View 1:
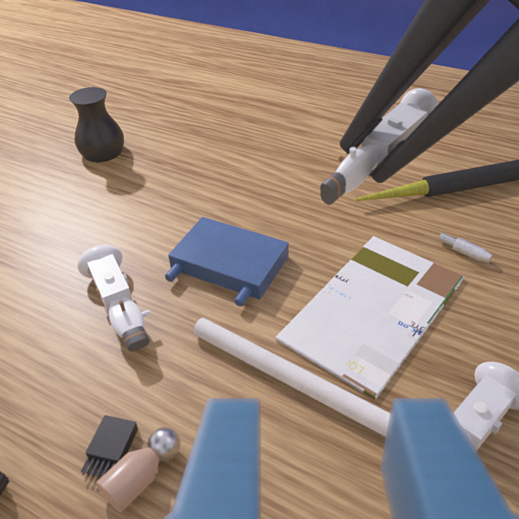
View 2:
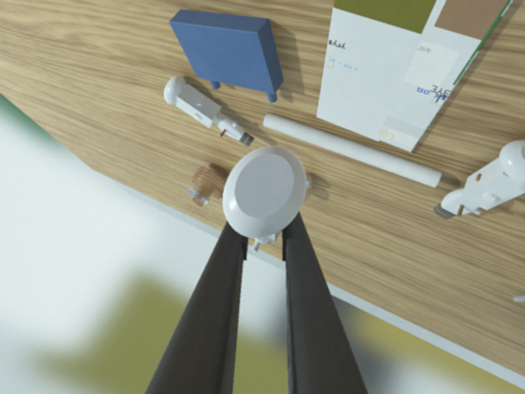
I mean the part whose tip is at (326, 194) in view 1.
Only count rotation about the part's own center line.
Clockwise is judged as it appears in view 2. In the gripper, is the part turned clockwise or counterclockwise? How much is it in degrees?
clockwise, 28°
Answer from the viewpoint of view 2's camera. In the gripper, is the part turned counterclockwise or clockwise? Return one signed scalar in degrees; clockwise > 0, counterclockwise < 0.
28
